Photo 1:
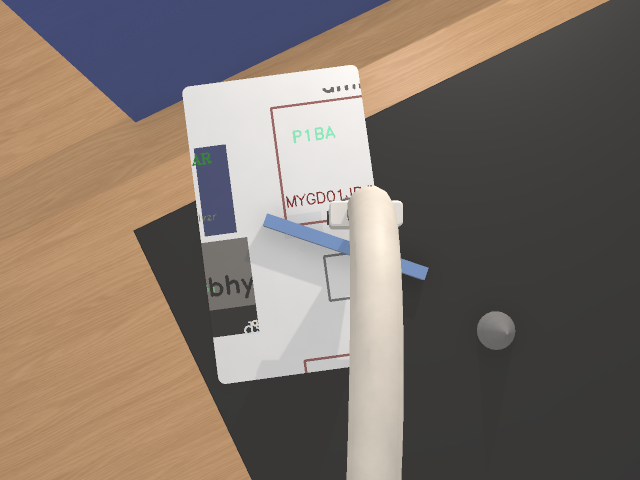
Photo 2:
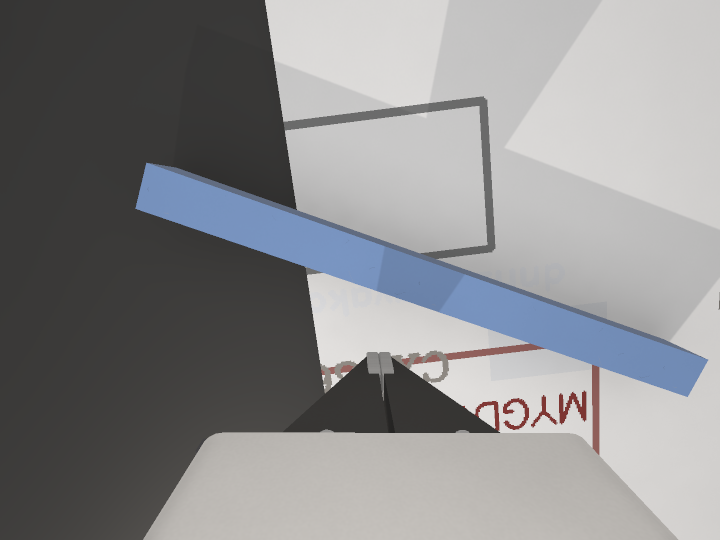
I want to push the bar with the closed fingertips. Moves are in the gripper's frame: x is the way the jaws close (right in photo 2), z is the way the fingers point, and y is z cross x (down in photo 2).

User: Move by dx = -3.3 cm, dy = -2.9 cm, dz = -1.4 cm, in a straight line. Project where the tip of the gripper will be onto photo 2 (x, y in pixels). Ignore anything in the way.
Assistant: (296, 310)

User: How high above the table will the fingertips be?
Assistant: 3.4 cm

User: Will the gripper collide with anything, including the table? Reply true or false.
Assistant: false

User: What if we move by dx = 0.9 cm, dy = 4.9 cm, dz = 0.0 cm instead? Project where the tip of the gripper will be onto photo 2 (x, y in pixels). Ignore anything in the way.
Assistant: (395, 462)

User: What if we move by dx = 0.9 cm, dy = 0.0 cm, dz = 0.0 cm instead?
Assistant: (399, 364)

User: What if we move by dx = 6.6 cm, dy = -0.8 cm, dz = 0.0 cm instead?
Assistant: (528, 346)
